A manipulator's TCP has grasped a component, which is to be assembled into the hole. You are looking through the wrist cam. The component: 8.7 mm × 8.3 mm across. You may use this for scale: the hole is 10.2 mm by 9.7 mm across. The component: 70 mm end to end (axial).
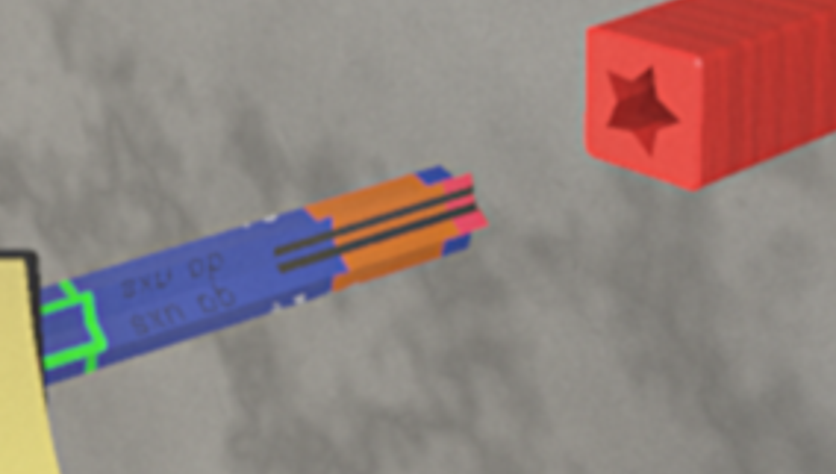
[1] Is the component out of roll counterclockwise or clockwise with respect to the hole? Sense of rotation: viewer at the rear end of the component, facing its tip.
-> clockwise
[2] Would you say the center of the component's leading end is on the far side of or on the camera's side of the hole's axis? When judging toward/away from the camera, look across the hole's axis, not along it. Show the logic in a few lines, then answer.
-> Tip at (464,203), hole at (639,108)
Gap along the axis ≈ 19.7 mm
Pushed straight in, it lands at (598,151)
Its miss has a component of 54.3 px away from the camera
Scale that way ≈ 7.05 px/mm
Offset = 54.3 / 7.05 = 7.7 mm
Answer: far side
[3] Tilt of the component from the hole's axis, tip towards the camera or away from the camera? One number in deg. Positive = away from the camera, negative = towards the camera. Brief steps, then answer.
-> If it were straight, the component would be seen about 49° from end-on
It's seen about 60° from end-on
Its rear end leans 60 - 49 = 11° away from the camera, so its tip points towards the camera
Answer: -11
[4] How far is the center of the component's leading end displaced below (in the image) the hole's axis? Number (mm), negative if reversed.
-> 2.6
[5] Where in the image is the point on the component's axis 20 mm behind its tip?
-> (291,258)
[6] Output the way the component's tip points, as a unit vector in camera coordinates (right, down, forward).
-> [0.90, -0.22, 0.38]
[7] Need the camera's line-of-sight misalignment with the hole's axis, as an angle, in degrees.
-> 44
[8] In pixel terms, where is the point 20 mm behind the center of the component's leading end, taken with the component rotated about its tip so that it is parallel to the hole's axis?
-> (314,261)
